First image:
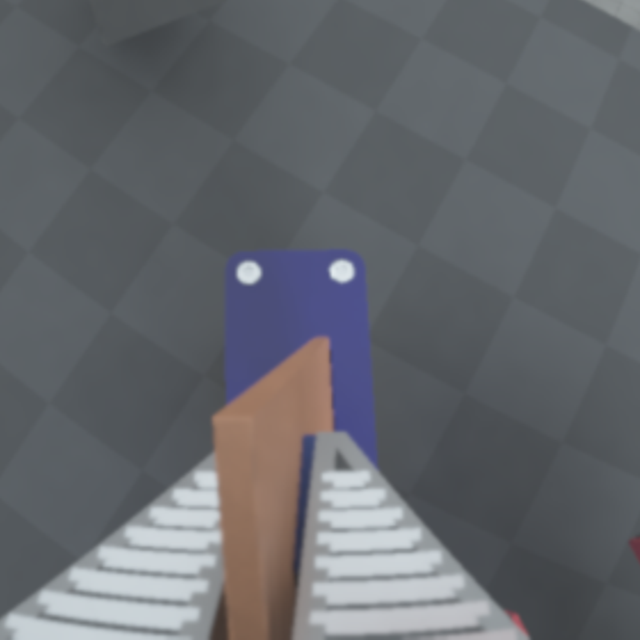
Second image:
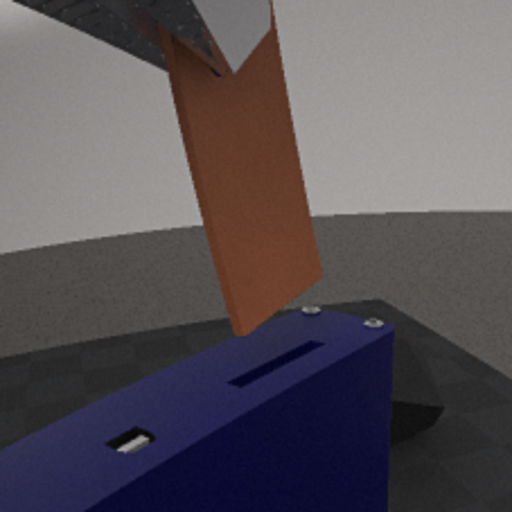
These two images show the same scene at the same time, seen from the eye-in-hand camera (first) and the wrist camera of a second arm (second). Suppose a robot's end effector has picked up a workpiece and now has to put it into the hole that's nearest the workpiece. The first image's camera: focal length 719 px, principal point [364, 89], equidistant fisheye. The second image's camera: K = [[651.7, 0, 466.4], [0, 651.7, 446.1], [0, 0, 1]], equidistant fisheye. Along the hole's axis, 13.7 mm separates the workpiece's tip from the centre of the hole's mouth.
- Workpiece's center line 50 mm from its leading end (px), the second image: [234, 92]
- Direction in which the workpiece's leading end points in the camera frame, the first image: [0.01, 0.28, 0.96]

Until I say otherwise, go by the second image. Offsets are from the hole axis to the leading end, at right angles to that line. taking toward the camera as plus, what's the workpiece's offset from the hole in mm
-1.2 mm

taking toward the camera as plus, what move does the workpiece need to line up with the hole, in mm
+1.2 mm
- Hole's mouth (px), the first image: [323, 422]
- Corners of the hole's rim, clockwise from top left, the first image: [309, 350], [331, 349], [338, 494], [315, 495]

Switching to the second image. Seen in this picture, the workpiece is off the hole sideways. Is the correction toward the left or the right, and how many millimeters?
Toward the left, 0.9 mm
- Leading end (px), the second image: [281, 304]
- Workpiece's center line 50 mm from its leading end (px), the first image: [302, 471]
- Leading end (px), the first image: [325, 411]

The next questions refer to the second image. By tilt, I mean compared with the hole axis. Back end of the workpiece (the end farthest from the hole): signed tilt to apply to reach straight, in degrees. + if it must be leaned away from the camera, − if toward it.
6°
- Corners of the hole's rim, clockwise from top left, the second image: [225, 383], [311, 340], [326, 343], [241, 387]
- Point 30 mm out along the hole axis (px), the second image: [277, 237]
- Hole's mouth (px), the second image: [279, 361]
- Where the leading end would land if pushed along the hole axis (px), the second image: [282, 359]
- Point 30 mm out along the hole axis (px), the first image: [329, 415]

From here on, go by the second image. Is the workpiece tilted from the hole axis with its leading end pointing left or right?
Right

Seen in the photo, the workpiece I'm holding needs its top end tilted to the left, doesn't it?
No
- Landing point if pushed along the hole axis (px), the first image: [322, 415]

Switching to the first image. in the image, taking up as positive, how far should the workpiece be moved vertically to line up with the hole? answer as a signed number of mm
-1.5 mm
